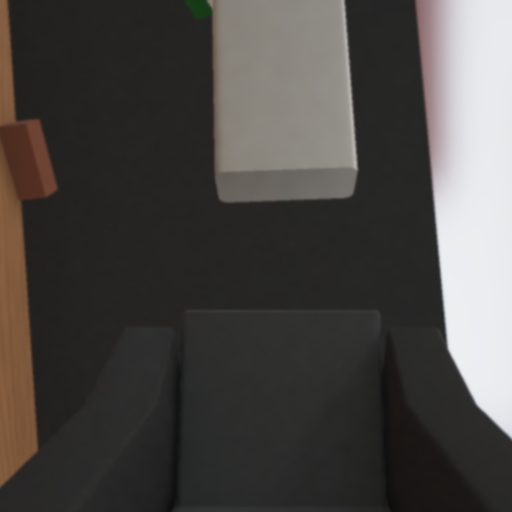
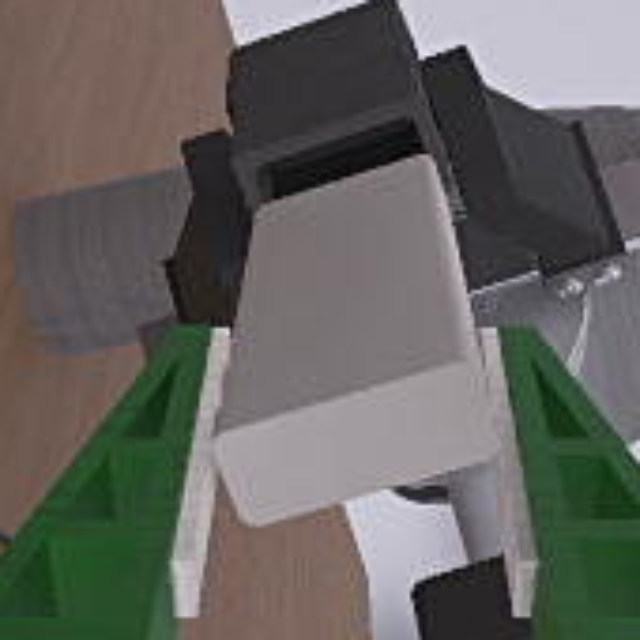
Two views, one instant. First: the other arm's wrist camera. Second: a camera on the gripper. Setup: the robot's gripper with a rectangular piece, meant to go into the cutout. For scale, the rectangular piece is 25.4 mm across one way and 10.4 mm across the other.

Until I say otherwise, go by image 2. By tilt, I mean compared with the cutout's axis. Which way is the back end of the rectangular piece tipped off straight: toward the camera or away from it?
The back end is tipped toward the camera.
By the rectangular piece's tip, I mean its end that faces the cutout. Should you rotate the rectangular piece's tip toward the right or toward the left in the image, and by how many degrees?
Toward the left, 3°
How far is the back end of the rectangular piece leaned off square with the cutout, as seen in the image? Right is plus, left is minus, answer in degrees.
-3°
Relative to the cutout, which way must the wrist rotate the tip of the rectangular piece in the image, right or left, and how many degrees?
Left, 3 degrees
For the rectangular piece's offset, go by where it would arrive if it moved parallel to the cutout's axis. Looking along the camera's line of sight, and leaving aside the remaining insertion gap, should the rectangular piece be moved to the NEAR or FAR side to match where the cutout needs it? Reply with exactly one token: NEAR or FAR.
FAR
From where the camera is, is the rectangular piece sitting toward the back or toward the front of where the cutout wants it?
front
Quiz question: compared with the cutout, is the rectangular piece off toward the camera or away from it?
Toward it
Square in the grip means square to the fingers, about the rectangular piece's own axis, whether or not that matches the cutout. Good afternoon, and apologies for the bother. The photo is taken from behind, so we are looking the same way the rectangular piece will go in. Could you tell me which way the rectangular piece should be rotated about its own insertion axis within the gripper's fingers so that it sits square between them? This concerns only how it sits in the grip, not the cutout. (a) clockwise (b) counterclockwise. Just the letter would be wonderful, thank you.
a
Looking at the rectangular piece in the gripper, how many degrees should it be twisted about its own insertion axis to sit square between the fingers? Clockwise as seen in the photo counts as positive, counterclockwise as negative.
18°
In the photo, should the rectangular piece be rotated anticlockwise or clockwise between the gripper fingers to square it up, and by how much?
It should be rotated 18° clockwise between the fingers.
